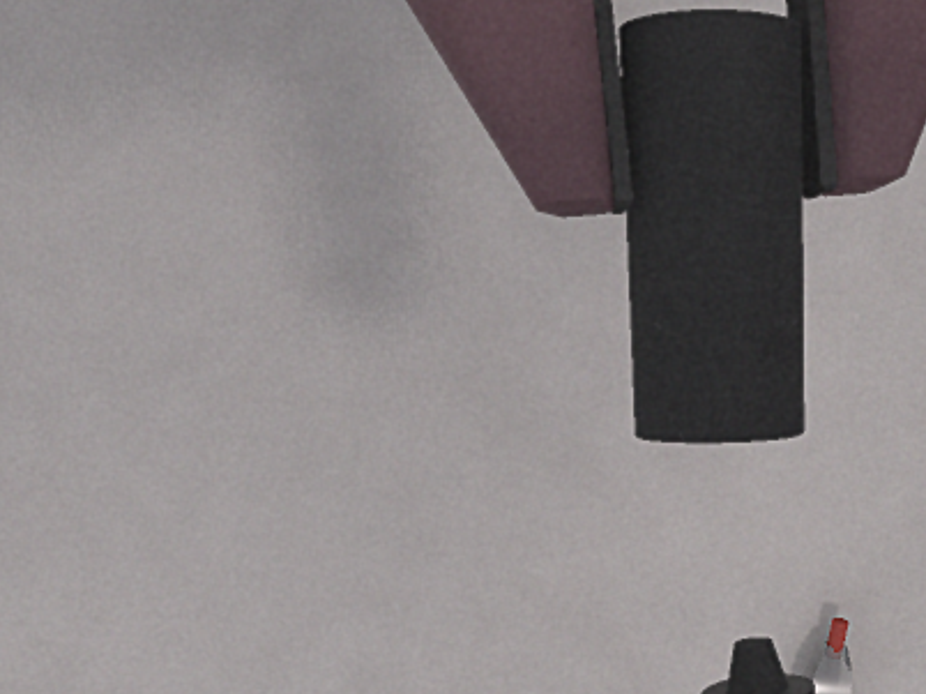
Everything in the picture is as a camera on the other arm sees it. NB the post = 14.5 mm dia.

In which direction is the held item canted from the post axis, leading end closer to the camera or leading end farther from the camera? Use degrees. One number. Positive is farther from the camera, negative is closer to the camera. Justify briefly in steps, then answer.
If it were straight, the held item would be seen about 85° from end-on
It's seen about 85° from end-on
Its back end leans 85 - 85 = 0°
So: 0
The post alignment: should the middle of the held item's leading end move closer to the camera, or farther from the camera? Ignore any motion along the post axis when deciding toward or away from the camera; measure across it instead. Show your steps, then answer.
Leading end at (719, 435), post at (753, 641)
Gap along the axis ≈ 23.6 mm
Pushed straight on, it lands at (741, 650)
Its miss has a component of 7.2 px closer to the camera
Scale that way ≈ 2.17 px/mm
Offset = 7.2 / 2.17 = 3.3 mm
So: Farther
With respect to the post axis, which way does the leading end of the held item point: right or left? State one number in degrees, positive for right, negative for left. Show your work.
Leading end at (719, 435)
30 mm back along its center line: (712, 133)
If it were straight, that would be at (690, 135)
The difference has a component of 22.7 px right
At about 9.96 px/mm, that's 22.7 / 9.96 = 2.3 mm
Its back end leans asin(2.3 / 30) = 4° that way, so its leading end points left
So: -4
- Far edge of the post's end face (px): (752, 637)
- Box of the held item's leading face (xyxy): [634, 427, 804, 443]
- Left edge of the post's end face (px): (734, 643)
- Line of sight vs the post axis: 76°
